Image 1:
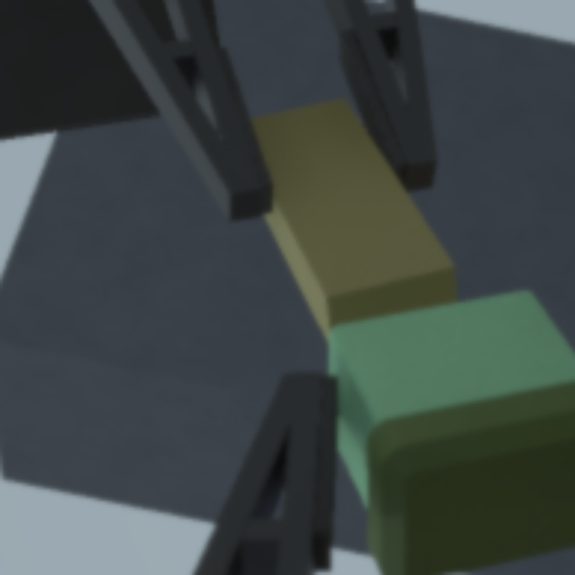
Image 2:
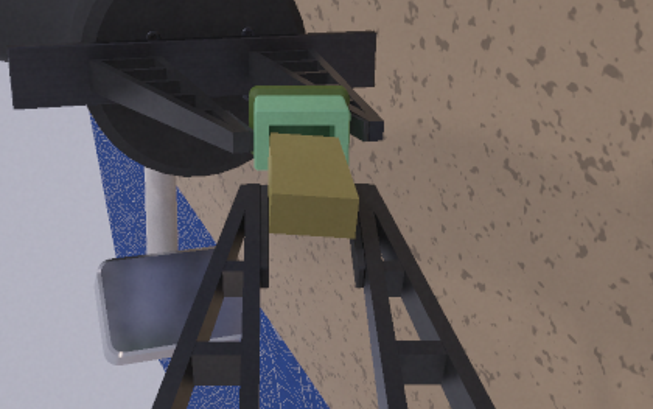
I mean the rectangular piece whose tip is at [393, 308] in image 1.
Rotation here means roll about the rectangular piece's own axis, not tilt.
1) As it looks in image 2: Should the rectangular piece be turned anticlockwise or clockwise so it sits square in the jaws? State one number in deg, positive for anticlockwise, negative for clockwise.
+4
